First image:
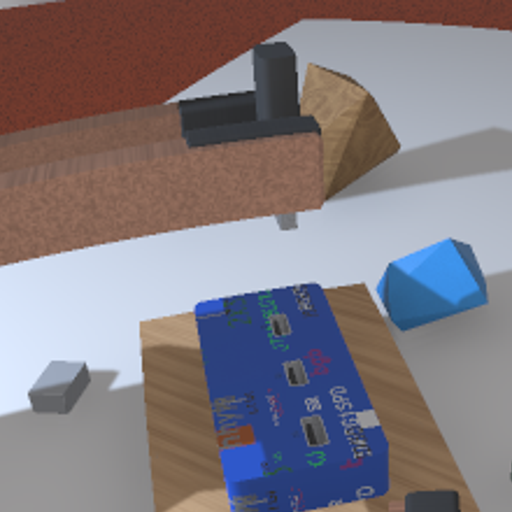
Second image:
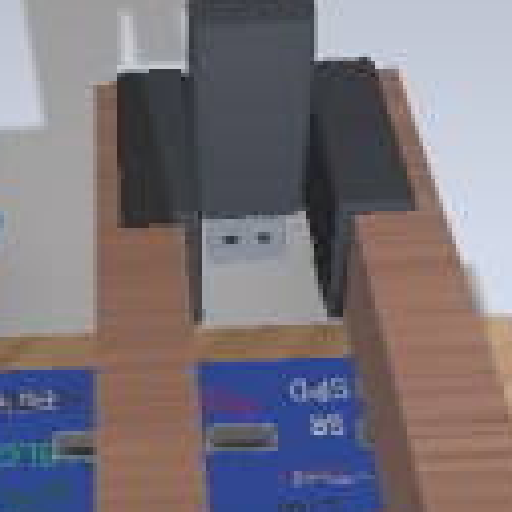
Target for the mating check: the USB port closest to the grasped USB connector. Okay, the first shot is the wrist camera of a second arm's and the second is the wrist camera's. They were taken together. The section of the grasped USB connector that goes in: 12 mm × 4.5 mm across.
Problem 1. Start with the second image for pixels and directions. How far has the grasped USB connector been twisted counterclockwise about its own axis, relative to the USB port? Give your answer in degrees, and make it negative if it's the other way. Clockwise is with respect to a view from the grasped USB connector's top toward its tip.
+1
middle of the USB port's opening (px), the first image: (295, 373)
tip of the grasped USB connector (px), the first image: (285, 221)
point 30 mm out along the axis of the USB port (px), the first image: (287, 285)
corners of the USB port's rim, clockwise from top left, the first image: (284, 363), (299, 360), (307, 383), (291, 386)
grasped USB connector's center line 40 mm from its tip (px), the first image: (275, 78)
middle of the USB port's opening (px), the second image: (240, 437)
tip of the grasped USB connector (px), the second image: (245, 252)
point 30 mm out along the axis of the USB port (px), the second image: (243, 336)
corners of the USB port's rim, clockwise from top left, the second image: (207, 428), (272, 425), (274, 447), (209, 450)
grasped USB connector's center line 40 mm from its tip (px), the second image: (250, 50)
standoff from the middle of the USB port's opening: 50 mm
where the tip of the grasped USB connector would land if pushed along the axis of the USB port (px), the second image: (241, 434)
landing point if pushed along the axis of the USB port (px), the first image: (298, 373)
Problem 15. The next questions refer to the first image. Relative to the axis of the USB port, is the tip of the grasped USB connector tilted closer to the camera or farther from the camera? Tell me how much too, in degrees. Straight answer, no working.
0°
